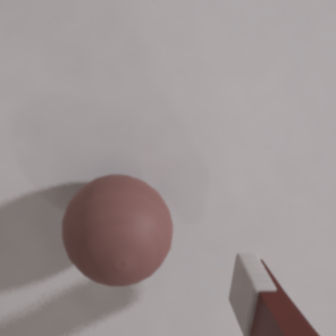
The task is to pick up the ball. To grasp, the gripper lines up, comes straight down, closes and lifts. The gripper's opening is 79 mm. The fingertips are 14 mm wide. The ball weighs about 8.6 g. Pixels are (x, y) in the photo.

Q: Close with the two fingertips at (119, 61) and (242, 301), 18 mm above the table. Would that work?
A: No
